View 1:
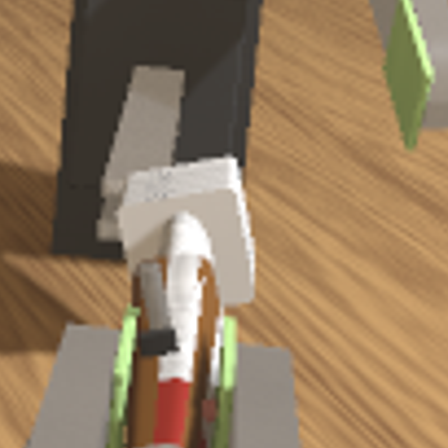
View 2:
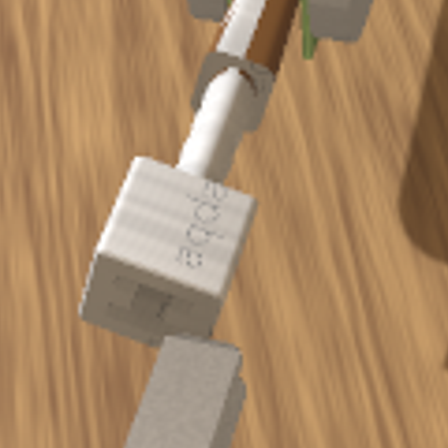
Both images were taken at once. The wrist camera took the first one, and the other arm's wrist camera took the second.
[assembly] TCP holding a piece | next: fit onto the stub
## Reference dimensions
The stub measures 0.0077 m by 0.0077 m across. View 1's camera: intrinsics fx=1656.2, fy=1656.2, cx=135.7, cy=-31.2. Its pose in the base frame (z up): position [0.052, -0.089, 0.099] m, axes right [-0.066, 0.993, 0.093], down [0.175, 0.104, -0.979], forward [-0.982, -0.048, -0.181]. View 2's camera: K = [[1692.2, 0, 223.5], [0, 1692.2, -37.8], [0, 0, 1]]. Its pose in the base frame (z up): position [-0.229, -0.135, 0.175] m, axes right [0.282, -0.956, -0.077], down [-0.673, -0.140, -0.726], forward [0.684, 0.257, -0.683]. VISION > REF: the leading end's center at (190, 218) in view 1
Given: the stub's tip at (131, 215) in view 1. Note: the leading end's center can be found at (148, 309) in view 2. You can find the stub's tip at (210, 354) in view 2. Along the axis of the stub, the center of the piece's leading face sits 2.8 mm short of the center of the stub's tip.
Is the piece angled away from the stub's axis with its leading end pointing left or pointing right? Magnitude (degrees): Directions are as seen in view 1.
0 deg
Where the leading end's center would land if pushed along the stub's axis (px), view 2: (139, 332)
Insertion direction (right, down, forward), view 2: [-0.28, 0.67, -0.68]
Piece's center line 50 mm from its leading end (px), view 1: (171, 396)
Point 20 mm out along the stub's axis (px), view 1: (118, 273)
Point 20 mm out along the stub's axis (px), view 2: (264, 199)

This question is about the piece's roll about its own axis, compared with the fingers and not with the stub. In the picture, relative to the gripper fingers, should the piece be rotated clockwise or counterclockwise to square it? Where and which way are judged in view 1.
It should be rotated clockwise.

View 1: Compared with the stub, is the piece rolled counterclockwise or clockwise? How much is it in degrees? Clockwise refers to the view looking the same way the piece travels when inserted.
Counterclockwise, 17 deg

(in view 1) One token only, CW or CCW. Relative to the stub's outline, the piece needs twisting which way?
CW

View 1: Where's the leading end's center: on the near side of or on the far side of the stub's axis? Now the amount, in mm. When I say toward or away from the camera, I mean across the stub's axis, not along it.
Near side, 1.8 mm

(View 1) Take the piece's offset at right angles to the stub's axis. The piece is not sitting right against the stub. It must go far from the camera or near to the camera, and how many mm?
Far from the camera, by 1.8 mm.
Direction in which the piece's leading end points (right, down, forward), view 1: [0.07, -0.18, 0.98]
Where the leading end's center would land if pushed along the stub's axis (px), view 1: (191, 210)

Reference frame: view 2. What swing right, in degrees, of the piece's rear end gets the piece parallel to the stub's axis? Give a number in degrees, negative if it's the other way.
0
